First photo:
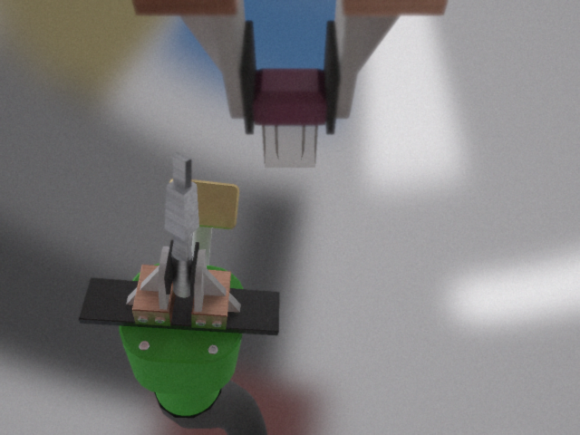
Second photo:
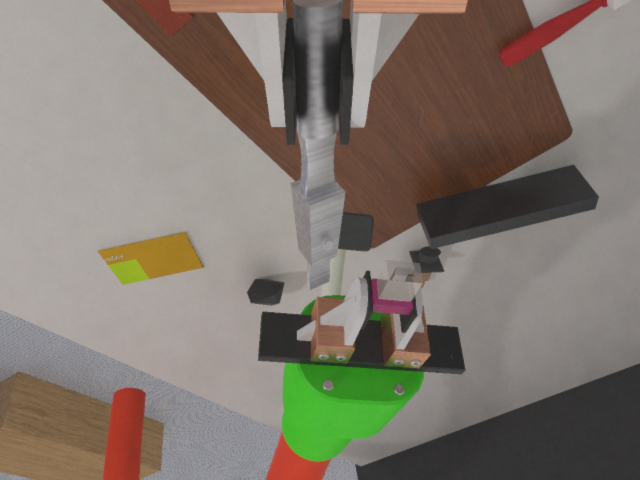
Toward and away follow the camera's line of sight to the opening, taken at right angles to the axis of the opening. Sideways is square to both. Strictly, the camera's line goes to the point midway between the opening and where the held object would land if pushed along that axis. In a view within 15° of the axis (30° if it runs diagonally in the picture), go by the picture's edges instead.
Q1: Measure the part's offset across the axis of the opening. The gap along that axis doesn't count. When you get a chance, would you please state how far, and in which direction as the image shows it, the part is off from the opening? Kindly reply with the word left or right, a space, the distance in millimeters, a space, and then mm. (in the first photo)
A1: left 32.6 mm

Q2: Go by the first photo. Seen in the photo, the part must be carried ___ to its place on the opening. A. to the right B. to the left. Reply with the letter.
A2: A

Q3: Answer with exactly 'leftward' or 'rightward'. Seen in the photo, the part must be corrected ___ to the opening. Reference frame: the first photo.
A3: rightward

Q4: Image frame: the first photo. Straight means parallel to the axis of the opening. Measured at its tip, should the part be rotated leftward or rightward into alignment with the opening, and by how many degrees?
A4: Leftward, 11°

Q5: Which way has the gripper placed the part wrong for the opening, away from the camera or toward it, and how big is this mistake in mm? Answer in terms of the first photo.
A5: Away from the camera, 31.6 mm.

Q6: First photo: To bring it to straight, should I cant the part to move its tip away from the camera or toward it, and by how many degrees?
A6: Tip toward the camera, 6°
